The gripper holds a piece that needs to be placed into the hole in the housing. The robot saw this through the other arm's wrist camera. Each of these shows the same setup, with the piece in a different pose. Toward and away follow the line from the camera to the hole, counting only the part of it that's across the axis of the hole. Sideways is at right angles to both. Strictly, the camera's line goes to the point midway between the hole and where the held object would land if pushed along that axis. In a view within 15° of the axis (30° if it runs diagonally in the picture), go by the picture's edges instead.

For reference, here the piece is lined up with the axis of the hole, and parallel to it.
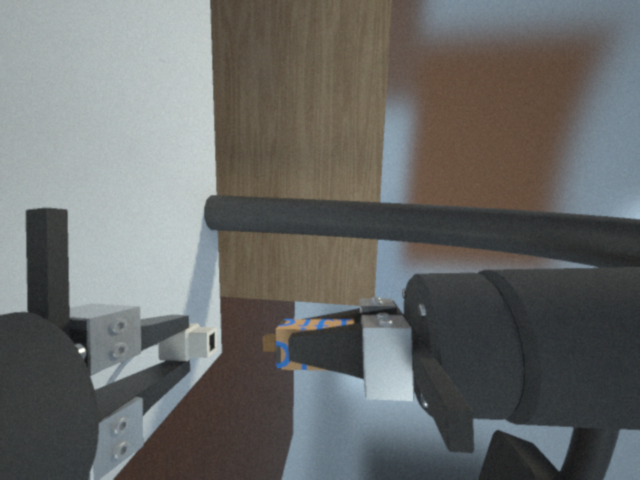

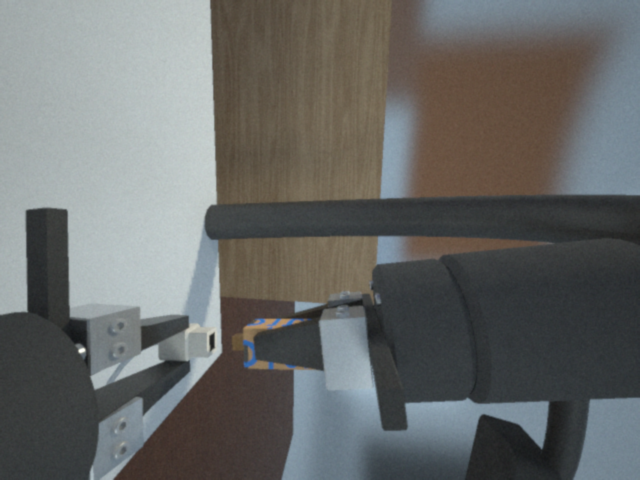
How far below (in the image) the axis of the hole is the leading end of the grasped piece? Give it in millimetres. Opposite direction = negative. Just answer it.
-0.1
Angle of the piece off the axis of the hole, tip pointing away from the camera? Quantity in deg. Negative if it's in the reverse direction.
0
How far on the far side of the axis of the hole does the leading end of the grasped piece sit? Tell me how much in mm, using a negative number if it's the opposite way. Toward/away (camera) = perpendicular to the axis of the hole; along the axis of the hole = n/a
-0.1
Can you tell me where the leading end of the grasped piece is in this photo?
(233, 341)

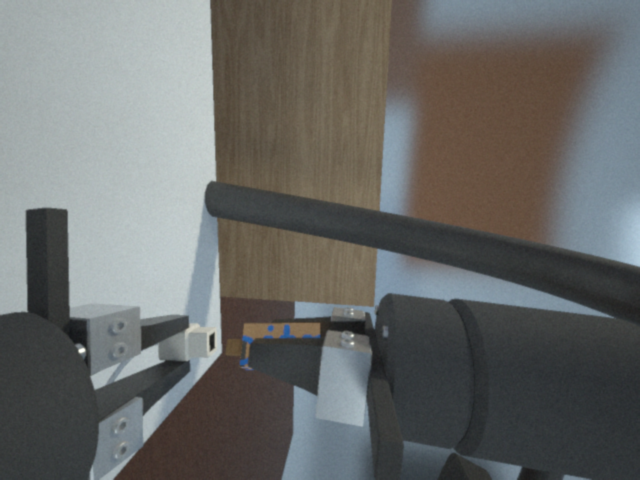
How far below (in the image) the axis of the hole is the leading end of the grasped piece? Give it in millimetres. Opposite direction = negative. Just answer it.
2.3
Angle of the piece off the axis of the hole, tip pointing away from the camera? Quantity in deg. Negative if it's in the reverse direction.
-10
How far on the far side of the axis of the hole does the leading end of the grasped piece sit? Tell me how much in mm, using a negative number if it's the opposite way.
-4.8
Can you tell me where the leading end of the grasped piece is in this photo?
(227, 347)

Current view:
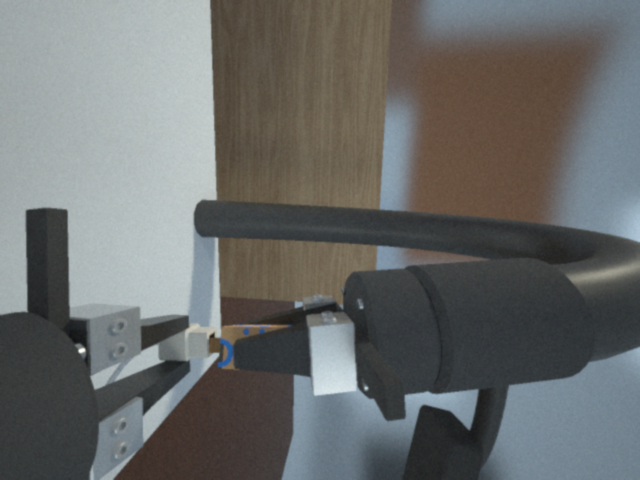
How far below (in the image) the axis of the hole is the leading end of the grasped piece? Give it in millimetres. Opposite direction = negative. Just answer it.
1.3
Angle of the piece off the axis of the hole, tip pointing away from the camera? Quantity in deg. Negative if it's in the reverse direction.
1
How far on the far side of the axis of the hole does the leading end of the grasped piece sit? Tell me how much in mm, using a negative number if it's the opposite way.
-0.6
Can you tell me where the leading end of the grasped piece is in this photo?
(211, 344)

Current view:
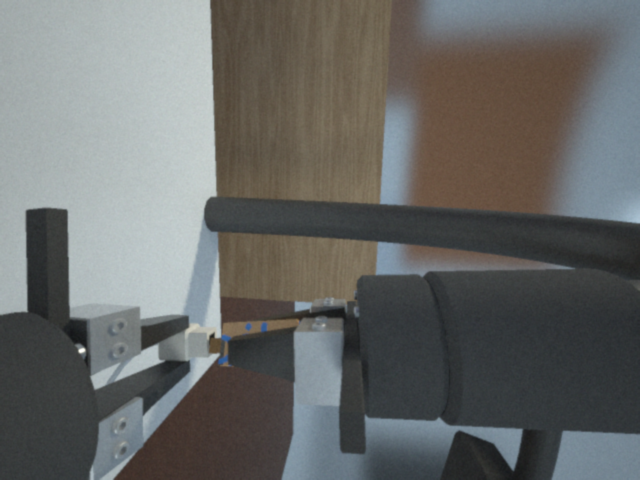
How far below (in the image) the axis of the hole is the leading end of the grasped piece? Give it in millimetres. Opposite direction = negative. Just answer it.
1.8
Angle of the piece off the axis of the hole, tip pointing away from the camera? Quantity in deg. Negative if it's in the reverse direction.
-1
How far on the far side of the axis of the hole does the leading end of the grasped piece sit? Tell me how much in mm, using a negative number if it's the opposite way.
-2.8
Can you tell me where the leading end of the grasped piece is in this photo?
(211, 346)

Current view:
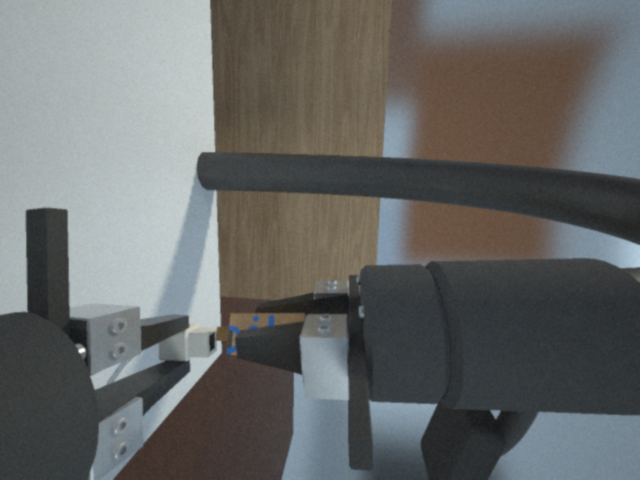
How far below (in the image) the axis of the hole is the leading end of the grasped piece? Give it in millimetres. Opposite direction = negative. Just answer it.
-3.7
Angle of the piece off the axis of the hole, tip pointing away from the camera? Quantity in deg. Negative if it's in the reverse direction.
-5
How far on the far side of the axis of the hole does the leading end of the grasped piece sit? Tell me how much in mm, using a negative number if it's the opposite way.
-1.6
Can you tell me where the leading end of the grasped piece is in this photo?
(217, 333)

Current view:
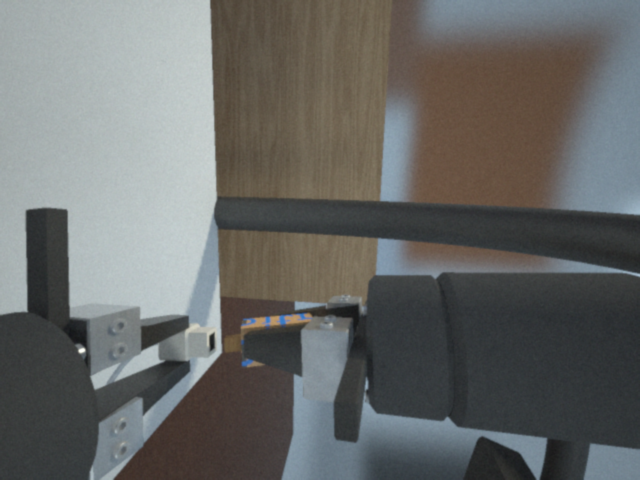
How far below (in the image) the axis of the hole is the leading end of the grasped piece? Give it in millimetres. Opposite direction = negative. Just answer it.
0.9
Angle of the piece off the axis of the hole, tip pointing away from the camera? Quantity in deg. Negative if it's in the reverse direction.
-17
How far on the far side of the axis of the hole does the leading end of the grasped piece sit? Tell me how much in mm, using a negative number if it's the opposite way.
-1.1
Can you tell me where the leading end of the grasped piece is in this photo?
(225, 344)

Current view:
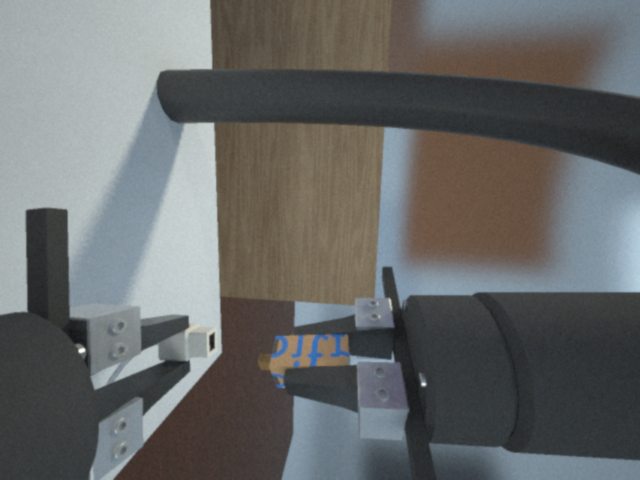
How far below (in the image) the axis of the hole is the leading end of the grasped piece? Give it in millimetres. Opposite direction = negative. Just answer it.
8.4
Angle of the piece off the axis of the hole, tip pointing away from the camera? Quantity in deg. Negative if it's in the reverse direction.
1
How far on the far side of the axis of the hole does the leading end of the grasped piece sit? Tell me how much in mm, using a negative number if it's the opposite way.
4.3
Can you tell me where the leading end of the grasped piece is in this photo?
(260, 362)
